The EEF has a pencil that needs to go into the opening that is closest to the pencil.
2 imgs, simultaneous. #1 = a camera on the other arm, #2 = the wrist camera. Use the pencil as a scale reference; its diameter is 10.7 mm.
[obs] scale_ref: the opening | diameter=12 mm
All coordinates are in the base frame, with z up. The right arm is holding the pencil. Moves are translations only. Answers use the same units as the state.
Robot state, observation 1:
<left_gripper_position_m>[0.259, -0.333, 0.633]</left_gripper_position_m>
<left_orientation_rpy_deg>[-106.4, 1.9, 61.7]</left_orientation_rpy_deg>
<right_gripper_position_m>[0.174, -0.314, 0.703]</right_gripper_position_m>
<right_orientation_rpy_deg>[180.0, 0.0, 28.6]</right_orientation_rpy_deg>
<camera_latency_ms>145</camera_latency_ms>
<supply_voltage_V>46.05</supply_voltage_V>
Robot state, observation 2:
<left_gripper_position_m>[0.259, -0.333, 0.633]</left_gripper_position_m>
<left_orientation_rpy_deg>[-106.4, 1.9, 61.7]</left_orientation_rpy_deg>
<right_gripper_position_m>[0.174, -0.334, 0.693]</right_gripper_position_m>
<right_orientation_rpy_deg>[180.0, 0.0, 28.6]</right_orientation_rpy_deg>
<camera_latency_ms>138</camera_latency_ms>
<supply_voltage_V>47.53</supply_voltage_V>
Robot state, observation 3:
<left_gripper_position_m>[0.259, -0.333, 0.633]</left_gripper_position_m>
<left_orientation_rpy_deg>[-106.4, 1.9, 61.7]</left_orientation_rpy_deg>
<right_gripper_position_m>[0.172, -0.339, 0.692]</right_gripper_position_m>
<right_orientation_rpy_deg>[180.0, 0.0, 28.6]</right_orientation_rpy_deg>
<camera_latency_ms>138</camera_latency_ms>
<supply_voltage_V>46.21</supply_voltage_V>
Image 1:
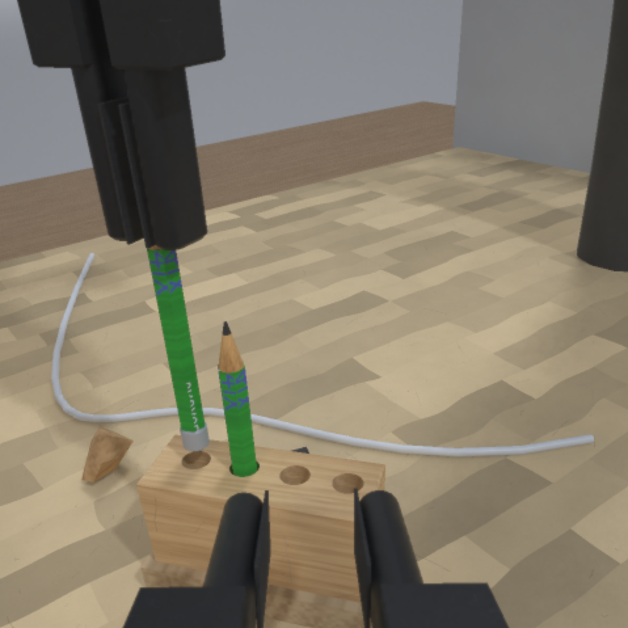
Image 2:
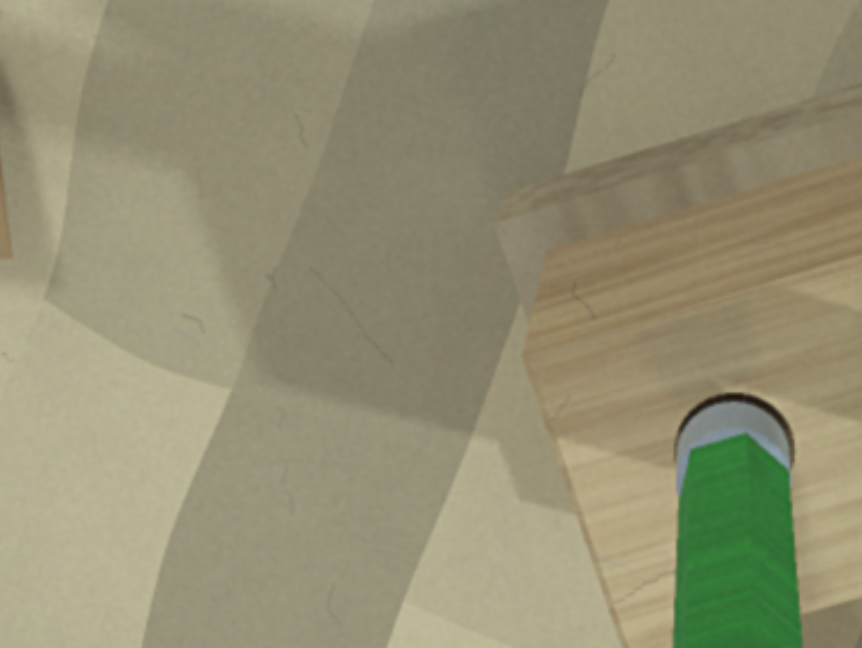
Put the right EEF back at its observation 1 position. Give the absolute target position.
[0.174, -0.314, 0.703]
